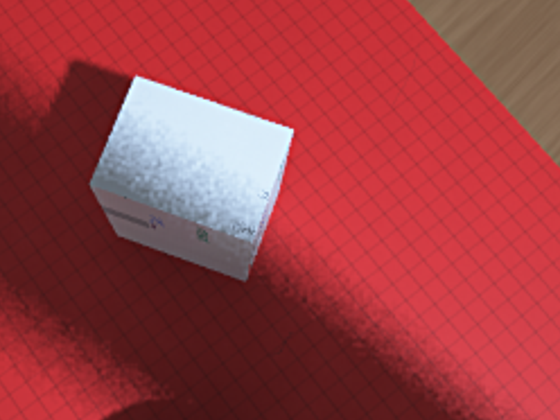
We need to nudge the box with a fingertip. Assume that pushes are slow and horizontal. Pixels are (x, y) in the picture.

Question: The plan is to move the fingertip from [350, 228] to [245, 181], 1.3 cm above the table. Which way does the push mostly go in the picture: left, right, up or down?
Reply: left

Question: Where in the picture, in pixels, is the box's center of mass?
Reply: [195, 188]

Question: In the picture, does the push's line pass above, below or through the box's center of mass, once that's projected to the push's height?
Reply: Above it

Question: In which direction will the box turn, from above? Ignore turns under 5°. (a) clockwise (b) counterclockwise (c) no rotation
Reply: b
